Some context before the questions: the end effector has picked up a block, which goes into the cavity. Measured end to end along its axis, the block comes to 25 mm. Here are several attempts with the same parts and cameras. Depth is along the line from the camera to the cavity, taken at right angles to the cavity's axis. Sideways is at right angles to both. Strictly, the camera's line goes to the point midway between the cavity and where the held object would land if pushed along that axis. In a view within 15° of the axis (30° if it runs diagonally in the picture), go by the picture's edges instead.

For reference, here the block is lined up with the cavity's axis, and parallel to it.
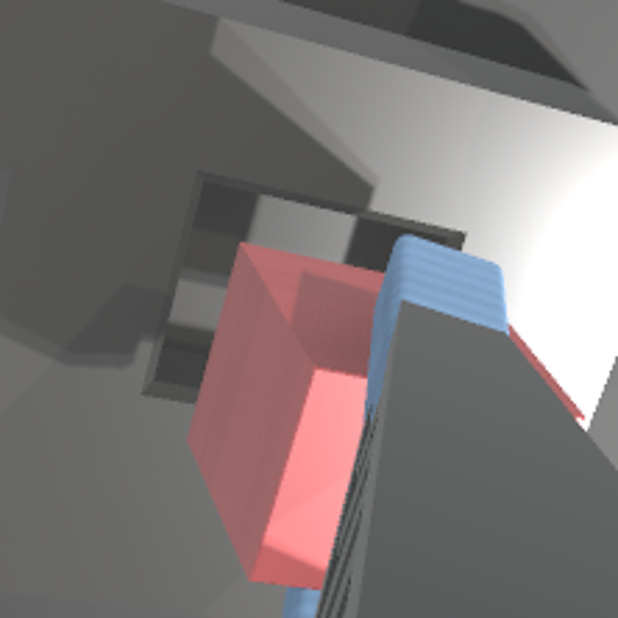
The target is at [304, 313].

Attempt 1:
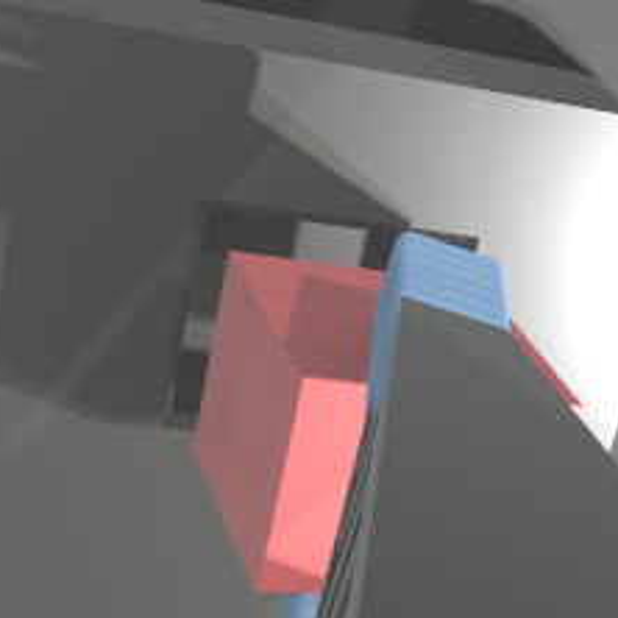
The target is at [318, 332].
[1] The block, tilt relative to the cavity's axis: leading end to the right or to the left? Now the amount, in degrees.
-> 0°

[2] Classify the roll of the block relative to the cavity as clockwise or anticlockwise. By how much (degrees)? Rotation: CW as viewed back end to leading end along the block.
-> 0°

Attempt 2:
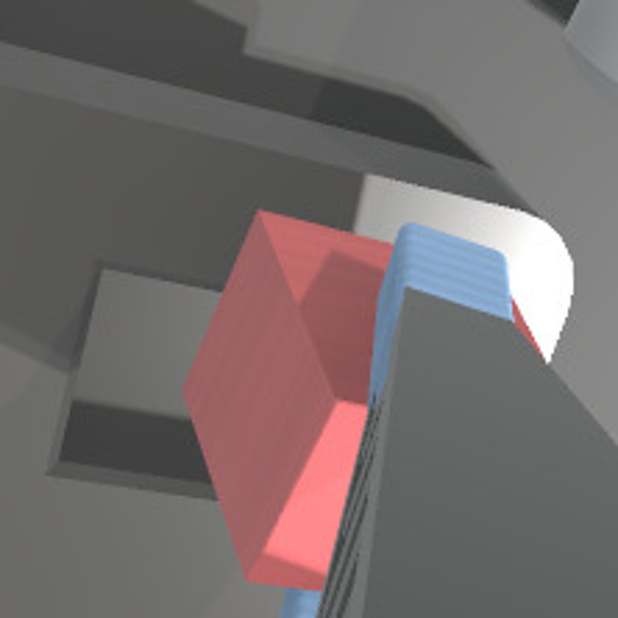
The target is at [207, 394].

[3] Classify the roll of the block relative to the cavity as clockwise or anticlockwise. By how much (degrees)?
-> clockwise, 3°

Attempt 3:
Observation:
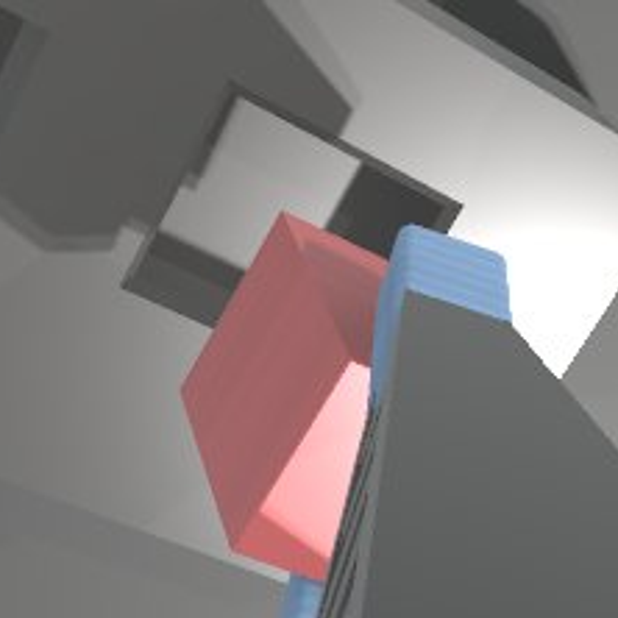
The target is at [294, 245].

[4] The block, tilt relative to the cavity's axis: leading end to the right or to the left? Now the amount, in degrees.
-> right, 3°

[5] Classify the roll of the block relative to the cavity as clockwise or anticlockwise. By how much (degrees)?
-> anticlockwise, 1°

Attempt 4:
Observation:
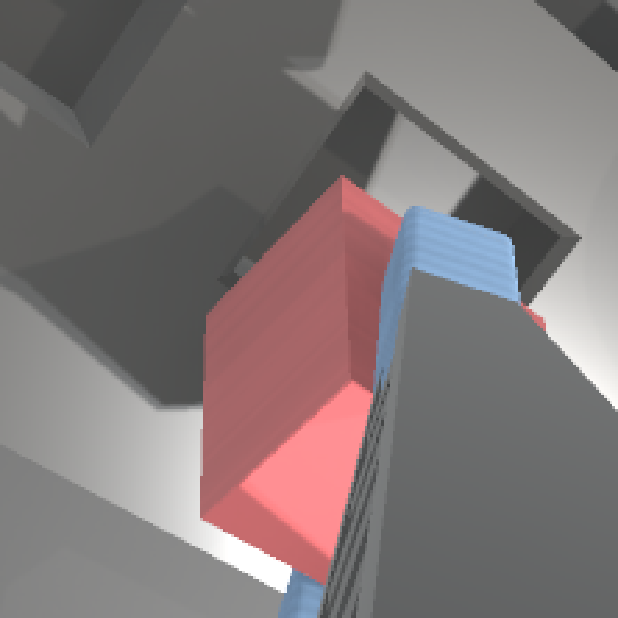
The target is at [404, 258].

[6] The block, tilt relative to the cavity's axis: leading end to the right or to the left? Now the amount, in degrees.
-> right, 14°

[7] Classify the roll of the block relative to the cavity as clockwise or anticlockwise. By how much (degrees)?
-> anticlockwise, 1°

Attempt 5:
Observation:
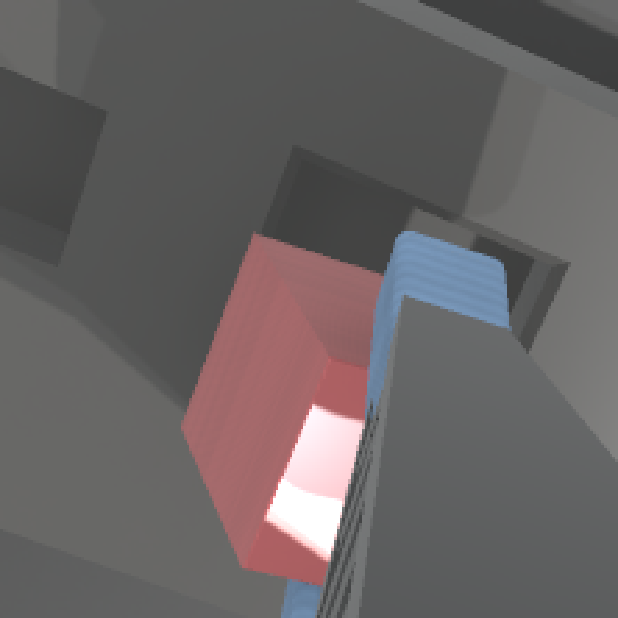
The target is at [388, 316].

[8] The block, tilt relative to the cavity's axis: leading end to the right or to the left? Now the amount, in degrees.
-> left, 17°

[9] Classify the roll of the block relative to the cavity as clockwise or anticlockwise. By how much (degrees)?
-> 0°
